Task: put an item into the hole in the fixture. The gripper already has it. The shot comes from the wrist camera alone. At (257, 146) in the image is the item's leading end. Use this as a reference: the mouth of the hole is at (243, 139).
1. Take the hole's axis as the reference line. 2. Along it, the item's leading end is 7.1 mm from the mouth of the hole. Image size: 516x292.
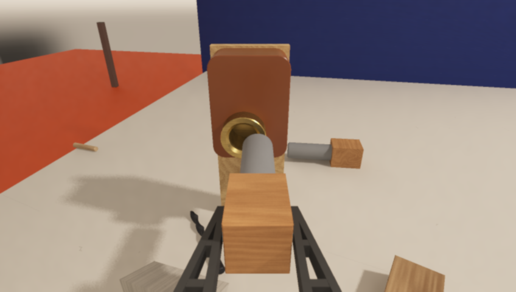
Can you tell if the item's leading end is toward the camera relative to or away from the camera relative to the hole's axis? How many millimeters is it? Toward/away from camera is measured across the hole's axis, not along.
1.3 mm away
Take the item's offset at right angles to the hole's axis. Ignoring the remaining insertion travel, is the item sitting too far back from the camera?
Yes.
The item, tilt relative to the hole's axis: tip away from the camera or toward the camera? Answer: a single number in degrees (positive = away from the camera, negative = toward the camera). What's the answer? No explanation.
0
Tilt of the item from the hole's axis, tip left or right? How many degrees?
0°
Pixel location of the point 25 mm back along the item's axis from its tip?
(257, 164)
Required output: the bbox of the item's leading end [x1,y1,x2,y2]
[245, 135, 269, 156]
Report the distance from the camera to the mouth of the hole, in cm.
20.9 cm
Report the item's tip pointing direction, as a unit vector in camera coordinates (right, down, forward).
[0.00, -0.46, 0.89]
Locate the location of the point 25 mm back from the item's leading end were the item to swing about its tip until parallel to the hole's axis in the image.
(257, 164)
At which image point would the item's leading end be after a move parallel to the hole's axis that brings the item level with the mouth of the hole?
(257, 141)
